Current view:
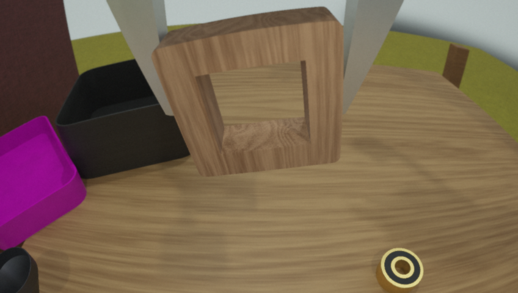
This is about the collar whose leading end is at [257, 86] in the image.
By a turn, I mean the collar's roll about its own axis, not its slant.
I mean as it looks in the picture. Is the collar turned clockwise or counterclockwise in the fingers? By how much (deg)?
9 degrees counterclockwise
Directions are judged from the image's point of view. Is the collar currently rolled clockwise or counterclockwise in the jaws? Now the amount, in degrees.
9 degrees counterclockwise
